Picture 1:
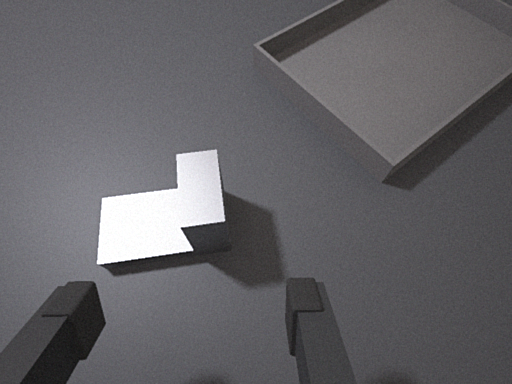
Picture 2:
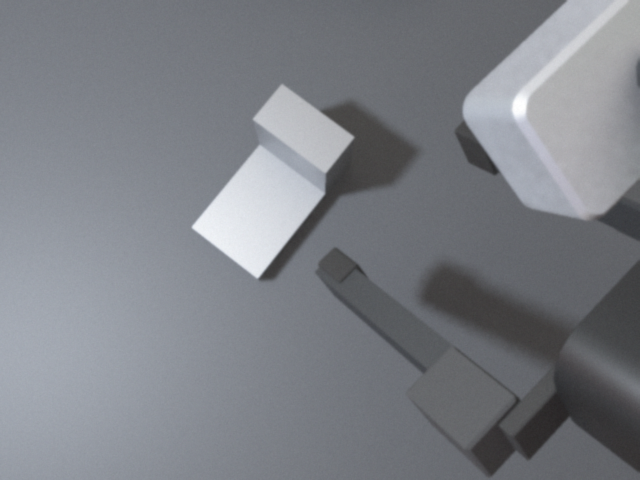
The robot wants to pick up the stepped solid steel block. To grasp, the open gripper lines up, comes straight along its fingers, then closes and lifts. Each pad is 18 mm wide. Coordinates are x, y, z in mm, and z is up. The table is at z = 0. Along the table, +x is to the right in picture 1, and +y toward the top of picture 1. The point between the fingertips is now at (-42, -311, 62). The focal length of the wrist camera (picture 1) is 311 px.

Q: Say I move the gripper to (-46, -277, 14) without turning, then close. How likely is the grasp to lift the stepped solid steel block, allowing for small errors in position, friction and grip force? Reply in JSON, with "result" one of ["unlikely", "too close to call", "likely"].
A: {"result": "too close to call"}

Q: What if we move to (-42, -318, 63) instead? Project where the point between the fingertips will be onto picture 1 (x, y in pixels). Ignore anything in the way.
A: (191, 322)

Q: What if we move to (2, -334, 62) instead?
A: (317, 371)

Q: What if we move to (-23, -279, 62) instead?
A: (246, 221)

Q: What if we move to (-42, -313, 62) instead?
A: (193, 306)

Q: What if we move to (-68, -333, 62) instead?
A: (114, 369)

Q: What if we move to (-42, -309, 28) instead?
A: (206, 308)

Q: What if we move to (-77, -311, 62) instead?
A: (102, 301)
